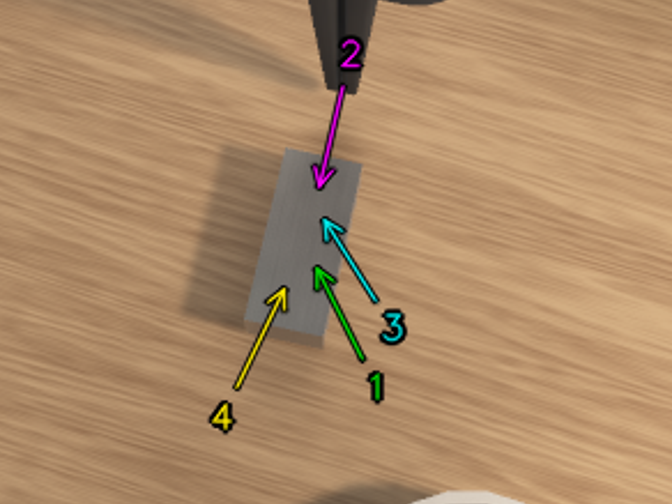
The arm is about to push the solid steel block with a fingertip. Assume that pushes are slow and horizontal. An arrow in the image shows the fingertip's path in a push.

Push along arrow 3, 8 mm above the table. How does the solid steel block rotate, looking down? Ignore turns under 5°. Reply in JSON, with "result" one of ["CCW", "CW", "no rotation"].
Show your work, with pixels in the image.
The push goes from (375, 300) to (324, 220).
In the image, it goes mostly up.
The center of mass is at (304, 248).
The push's line passes right of the center of mass.
Pushing up, right of the center of mass, turns it counterclockwise.
Answer: {"result": "CCW"}
